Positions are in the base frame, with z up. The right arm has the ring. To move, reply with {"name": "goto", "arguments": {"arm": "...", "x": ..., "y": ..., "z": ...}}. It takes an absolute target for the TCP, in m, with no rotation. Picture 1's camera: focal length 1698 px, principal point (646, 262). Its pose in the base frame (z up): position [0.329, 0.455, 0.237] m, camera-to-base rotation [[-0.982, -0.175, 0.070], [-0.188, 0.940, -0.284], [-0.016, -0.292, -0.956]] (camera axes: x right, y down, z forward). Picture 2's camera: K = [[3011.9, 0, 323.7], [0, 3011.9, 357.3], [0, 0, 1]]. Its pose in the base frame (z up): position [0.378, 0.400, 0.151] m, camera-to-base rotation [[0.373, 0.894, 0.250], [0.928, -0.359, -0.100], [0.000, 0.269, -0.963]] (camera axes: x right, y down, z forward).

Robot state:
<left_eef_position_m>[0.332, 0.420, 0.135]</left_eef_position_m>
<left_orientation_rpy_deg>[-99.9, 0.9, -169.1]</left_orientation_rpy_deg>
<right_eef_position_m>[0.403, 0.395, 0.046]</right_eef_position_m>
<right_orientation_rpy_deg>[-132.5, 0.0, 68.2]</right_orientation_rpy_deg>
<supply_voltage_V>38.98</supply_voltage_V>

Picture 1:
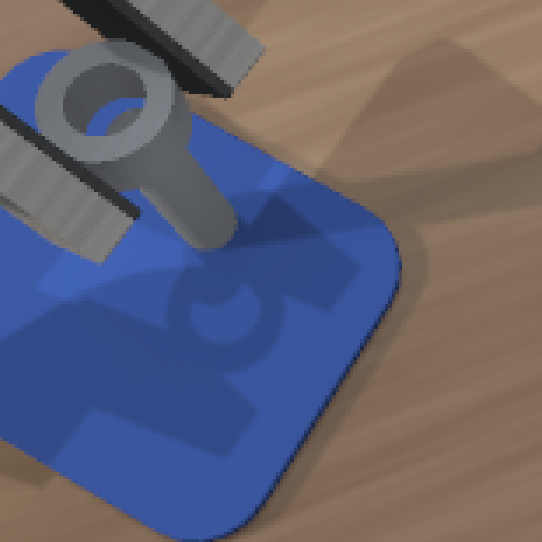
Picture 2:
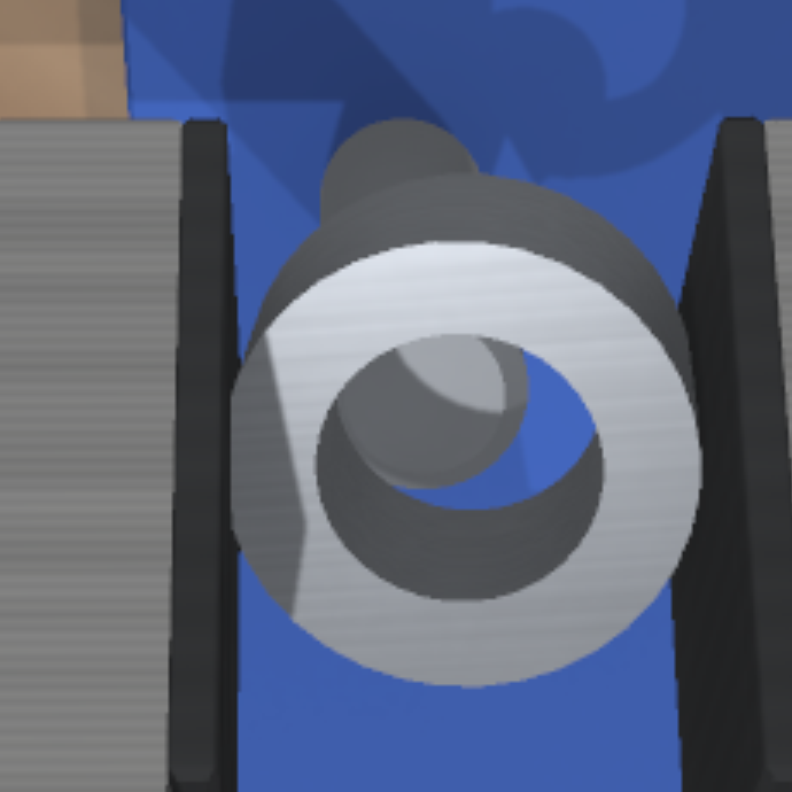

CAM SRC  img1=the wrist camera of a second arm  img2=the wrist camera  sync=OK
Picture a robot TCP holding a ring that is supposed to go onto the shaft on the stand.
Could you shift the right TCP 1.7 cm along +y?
{"name": "goto", "arguments": {"arm": "right", "x": 0.403, "y": 0.412, "z": 0.046}}

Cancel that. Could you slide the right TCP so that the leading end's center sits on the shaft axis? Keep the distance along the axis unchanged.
{"name": "goto", "arguments": {"arm": "right", "x": 0.405, "y": 0.393, "z": 0.046}}
